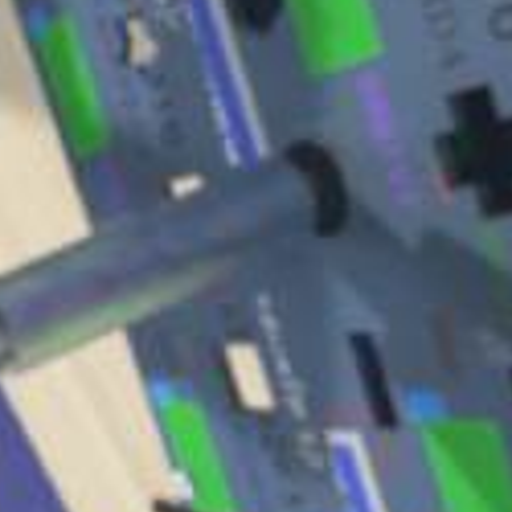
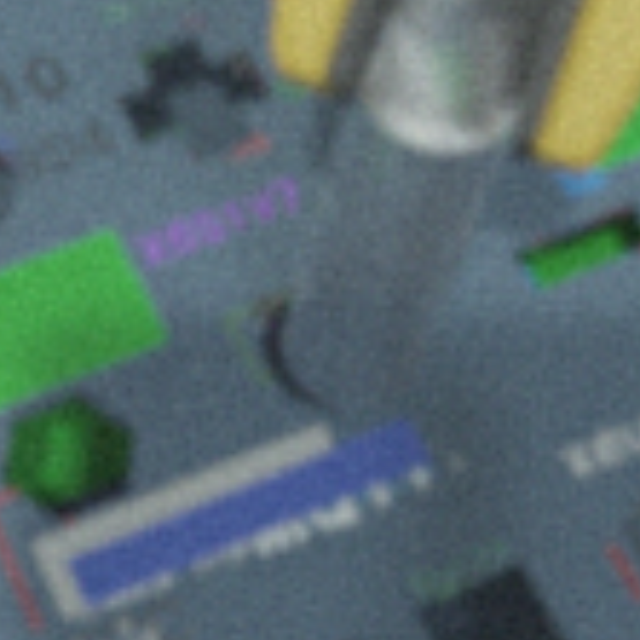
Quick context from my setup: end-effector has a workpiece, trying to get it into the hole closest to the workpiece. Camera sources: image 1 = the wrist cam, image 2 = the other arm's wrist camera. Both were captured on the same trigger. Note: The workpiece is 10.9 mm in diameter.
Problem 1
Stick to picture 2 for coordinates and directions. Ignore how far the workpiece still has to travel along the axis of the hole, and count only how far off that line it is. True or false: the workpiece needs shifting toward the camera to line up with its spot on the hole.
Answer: False
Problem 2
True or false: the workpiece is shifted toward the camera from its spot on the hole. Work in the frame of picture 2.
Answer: True
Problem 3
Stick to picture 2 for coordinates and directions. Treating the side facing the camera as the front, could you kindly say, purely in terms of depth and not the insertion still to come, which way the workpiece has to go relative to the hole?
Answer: Toward the back
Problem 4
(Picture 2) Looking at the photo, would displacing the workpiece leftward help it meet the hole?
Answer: Yes
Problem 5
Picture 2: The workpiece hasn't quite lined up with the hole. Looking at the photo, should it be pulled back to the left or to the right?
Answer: It should be pulled back to the left.
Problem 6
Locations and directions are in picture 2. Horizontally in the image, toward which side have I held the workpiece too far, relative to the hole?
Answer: The right.
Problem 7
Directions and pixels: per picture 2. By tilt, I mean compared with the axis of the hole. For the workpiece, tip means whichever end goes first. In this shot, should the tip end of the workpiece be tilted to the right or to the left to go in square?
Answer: It should be tilted to the right.
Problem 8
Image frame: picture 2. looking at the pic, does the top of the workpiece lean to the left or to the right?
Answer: right
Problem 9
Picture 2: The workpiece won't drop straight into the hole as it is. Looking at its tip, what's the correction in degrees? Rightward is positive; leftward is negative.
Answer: +4°
